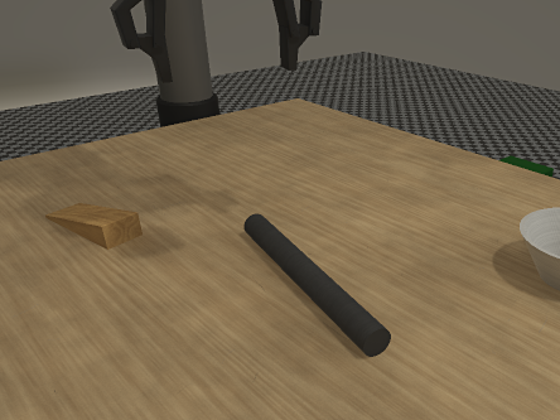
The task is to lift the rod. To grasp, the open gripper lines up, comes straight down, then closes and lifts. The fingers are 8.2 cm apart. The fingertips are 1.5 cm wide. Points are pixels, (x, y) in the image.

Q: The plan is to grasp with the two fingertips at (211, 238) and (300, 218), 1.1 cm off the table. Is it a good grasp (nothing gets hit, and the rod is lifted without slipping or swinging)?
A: Yes
